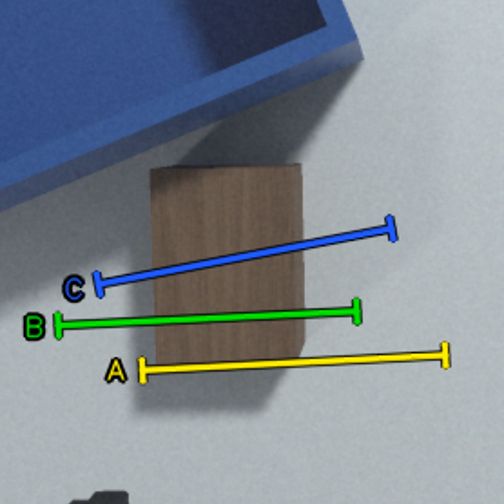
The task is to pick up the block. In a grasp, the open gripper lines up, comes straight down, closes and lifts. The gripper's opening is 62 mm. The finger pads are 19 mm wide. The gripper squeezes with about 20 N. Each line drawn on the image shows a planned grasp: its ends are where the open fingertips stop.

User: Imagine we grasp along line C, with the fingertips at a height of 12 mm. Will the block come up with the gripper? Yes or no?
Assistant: Yes
